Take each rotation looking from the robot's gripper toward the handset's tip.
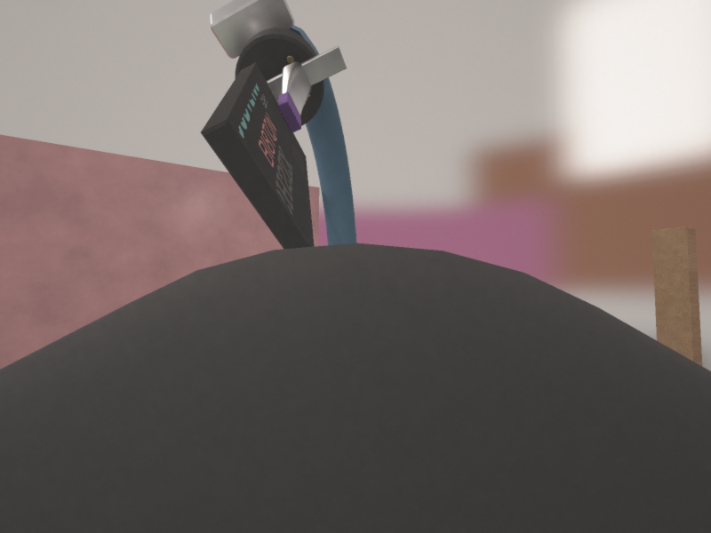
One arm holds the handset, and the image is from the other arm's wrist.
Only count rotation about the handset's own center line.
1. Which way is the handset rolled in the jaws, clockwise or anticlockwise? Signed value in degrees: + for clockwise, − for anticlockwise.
0
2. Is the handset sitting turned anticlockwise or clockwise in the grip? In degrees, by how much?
0°
